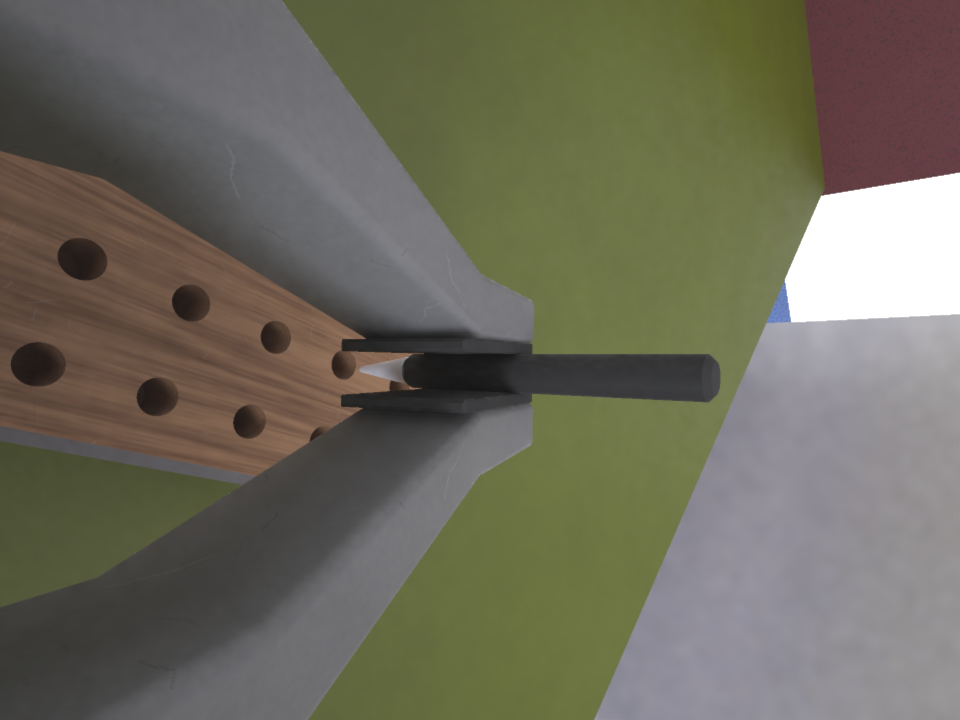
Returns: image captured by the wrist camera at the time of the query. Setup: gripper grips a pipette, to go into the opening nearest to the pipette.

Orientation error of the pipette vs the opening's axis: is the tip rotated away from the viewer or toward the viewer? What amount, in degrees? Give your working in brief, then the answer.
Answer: If it were straight, the pipette would be seen about 38° from end-on
It's seen about 42° from end-on
Its rear end leans 42 - 38 = 4° away from the viewer, so its tip points toward the viewer
Answer: Toward, 4 degrees

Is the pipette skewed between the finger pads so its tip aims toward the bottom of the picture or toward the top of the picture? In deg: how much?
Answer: 0 degrees

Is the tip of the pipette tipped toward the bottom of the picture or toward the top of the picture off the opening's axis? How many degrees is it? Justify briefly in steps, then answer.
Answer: Tip at (361, 369)
50 mm back along its center line: (565, 374)
If it were straight, that would be at (556, 369)
The difference has a component of 5.8 px toward the bottom of the picture
At about 6.07 px/mm, that's 5.8 / 6.07 = 1.0 mm
Its rear end leans asin(1.0 / 50) = 1° that way, so its tip points toward the top of the picture
Answer: Up, 1 degree

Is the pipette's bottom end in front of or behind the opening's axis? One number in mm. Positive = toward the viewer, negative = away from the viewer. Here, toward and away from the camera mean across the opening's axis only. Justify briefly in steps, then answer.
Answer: Tip at (361, 369), opening at (343, 364)
Gap along the axis ≈ 6.8 mm
Pushed straight in, it lands at (342, 369)
Its miss has a component of 1.8 px toward the viewer
Scale that way ≈ 3.67 px/mm
Offset = 1.8 / 3.67 = 0.5 mm
Answer: 0.5

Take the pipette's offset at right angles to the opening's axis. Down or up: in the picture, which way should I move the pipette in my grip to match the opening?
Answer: up
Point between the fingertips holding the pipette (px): (478, 372)
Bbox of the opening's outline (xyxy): [331, 349, 356, 379]
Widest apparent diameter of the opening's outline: 30 px
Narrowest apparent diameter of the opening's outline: 24 px
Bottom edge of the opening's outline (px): (344, 379)
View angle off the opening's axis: 37 degrees
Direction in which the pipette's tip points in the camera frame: [-0.81, -0.01, 0.59]
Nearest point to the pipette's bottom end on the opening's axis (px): (363, 364)
